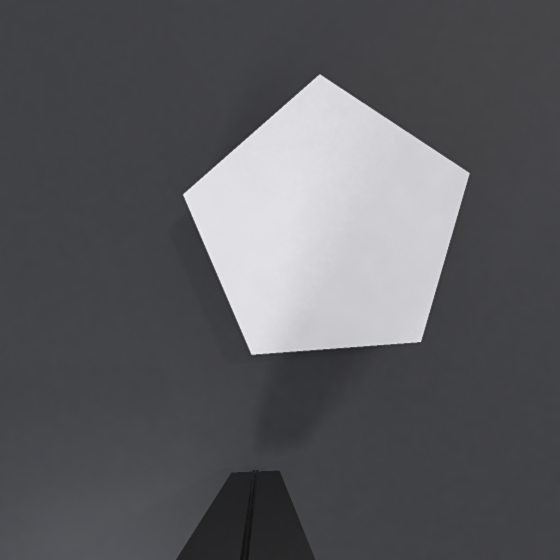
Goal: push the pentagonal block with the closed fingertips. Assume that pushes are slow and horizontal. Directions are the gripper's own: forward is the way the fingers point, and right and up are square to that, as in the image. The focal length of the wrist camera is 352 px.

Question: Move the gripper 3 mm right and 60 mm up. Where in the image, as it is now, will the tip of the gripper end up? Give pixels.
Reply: (256, 303)

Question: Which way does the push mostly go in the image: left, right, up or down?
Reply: up

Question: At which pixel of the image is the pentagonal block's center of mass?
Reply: (324, 232)

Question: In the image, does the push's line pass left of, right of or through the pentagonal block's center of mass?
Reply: Left of it

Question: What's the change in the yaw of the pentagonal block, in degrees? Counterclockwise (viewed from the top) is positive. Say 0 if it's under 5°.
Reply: -11

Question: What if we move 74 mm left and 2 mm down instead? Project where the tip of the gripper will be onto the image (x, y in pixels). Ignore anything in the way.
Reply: (30, 502)
